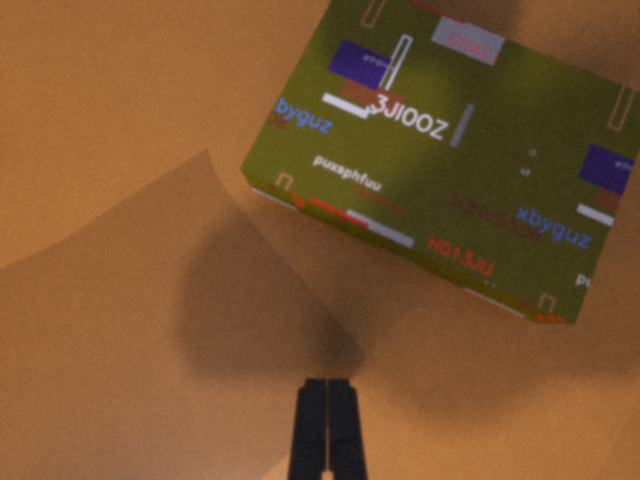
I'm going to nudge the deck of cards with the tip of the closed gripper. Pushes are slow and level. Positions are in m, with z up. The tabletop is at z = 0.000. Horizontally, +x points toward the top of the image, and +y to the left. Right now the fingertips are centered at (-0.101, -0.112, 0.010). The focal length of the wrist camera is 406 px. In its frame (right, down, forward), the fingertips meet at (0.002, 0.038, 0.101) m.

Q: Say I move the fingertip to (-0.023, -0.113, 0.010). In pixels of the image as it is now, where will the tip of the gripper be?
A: (328, 106)

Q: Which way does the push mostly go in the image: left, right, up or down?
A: up

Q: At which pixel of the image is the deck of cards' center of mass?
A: (440, 147)

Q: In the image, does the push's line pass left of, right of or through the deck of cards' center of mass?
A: Left of it

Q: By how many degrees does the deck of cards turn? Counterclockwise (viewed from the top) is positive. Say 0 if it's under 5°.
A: -34
